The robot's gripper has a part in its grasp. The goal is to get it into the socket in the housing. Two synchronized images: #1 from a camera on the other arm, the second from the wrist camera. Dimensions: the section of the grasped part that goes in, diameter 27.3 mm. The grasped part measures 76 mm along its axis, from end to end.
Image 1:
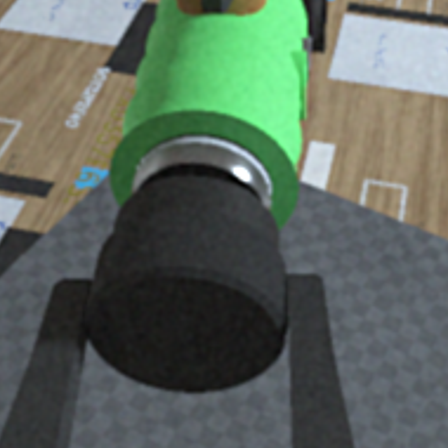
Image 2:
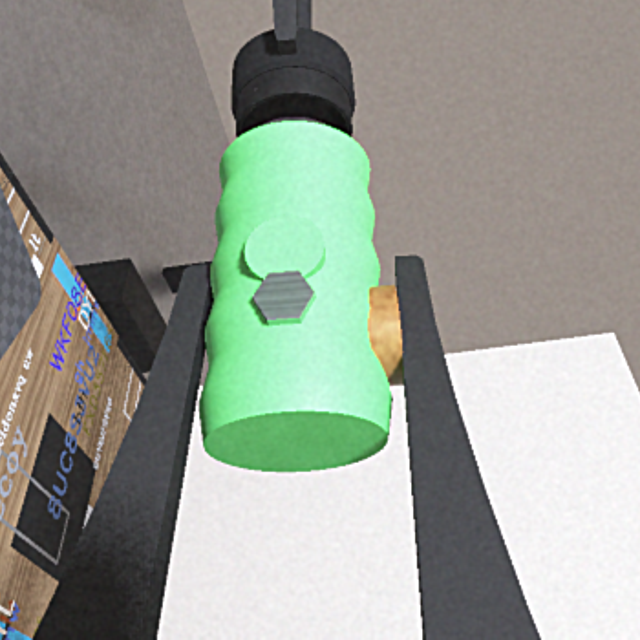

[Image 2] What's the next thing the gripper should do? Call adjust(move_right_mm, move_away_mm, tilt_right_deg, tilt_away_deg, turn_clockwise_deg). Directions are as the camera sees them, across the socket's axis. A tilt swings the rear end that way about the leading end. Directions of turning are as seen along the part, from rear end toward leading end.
adjust(0.1, -0.2, 1, 2, 0)
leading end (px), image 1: [199, 213]
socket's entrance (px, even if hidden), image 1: [197, 236]
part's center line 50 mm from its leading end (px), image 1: [224, 68]
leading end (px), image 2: [294, 152]
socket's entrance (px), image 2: [294, 133]
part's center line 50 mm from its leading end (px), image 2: [296, 323]
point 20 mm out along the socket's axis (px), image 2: [296, 193]
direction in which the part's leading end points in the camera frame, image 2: [-0.05, -0.79, 0.62]
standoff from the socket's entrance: 6 mm
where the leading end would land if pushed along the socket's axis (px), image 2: [294, 134]
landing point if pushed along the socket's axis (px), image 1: [196, 236]
